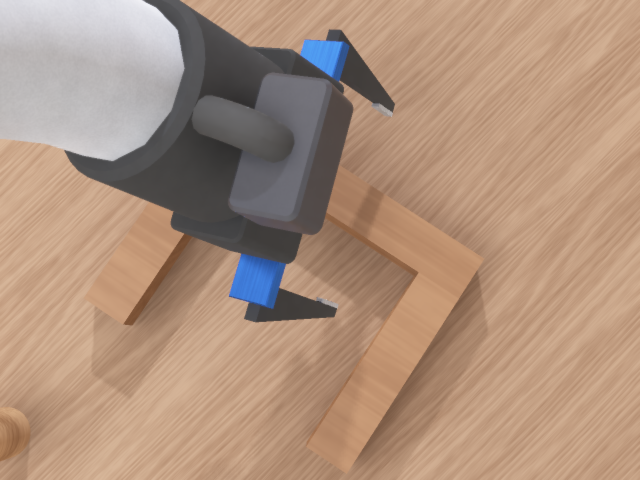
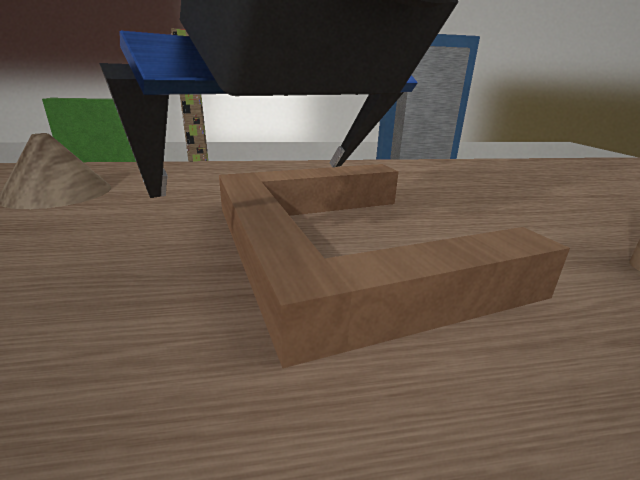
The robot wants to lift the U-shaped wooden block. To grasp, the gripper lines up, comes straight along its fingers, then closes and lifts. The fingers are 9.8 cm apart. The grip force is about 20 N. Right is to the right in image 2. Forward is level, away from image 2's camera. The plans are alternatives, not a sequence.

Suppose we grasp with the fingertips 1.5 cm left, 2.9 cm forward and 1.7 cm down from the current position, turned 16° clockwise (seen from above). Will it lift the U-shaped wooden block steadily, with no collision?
Yes

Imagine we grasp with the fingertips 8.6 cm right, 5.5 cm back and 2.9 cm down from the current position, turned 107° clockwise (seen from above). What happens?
It's held firmly, and lifts cleanly.

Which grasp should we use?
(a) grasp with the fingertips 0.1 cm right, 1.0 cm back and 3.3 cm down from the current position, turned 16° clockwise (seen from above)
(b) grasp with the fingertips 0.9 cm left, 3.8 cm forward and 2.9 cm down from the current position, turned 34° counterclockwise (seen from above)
(a)

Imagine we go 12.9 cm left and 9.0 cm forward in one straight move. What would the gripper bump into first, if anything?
Nothing

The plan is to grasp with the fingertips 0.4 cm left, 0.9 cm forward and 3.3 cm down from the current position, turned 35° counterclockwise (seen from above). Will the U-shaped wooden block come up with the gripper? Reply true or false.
false

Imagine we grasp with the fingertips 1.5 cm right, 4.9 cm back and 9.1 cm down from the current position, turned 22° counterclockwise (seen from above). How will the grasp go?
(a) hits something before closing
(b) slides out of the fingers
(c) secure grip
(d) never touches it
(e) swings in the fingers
a
